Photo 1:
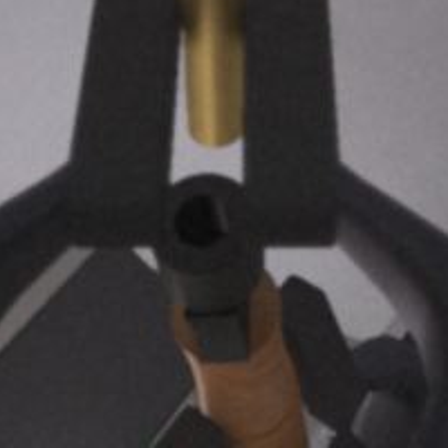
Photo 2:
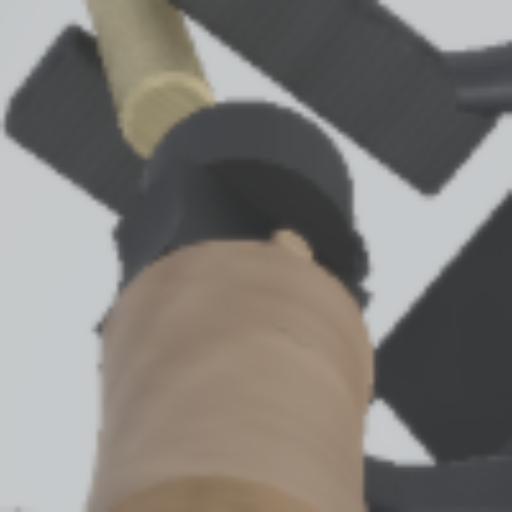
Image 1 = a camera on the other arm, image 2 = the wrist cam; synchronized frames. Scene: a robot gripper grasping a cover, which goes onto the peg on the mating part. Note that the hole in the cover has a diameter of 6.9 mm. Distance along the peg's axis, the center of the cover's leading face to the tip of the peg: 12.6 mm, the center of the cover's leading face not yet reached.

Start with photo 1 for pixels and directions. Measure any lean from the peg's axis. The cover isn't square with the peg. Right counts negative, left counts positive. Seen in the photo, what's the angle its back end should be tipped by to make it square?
7°

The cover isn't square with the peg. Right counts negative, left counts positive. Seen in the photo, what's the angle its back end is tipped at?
-7°

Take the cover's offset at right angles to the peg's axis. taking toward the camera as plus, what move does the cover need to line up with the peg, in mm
-2 mm

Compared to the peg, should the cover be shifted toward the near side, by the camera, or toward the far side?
Toward the far side, 2 mm.

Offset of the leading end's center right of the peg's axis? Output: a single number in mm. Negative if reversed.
-2

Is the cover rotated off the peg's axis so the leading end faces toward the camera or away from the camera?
Toward

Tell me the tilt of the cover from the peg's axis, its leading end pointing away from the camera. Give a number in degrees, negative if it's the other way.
-9
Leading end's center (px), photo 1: (201, 220)
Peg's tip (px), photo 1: (216, 130)
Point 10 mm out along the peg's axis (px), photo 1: (218, 189)
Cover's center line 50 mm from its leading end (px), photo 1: (247, 390)
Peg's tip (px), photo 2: (171, 121)
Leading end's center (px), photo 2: (247, 197)
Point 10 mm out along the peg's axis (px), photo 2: (192, 183)
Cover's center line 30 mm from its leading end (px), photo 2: (231, 434)
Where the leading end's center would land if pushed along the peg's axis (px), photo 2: (217, 119)
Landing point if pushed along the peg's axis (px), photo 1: (198, 146)

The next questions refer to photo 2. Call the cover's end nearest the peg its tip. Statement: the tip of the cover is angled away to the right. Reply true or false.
true

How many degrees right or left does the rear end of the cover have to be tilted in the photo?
10° right.
